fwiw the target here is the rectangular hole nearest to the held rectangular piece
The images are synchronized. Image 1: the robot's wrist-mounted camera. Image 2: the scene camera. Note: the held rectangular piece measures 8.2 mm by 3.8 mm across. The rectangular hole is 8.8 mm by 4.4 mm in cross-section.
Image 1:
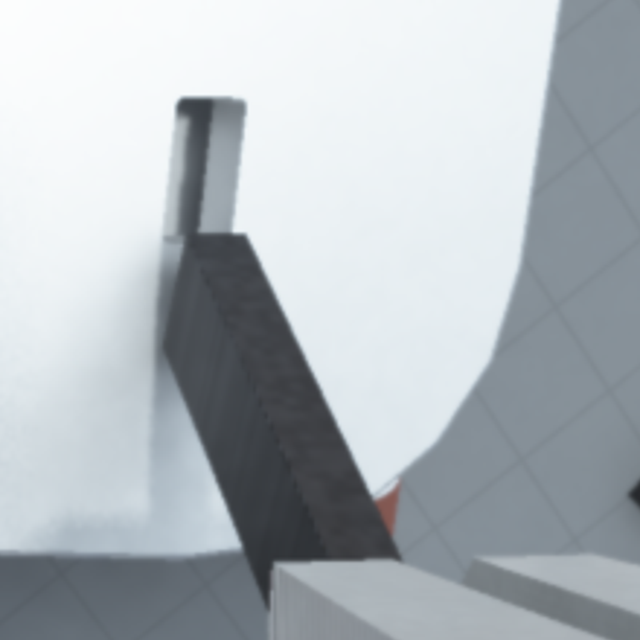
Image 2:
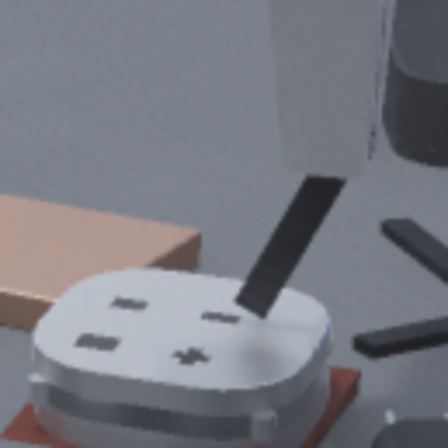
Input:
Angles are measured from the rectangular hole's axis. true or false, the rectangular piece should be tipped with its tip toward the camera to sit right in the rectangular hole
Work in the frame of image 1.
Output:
false
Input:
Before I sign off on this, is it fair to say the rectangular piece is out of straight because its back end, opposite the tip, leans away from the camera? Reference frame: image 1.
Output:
Yes
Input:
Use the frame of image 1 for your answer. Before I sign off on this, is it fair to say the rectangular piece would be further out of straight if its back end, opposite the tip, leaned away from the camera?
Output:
Yes
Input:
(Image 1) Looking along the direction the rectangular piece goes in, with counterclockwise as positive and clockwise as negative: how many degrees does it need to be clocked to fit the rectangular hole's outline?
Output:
-3°
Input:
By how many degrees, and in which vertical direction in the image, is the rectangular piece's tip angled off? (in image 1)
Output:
26° up
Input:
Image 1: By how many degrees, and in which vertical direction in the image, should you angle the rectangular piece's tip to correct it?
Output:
26° down
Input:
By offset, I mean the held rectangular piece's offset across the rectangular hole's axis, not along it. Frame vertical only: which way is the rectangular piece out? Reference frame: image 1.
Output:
Toward the bottom
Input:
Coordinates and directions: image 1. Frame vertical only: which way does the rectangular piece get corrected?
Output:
Toward the top
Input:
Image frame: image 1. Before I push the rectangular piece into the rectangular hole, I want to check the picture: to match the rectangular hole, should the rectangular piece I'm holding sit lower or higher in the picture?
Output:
higher
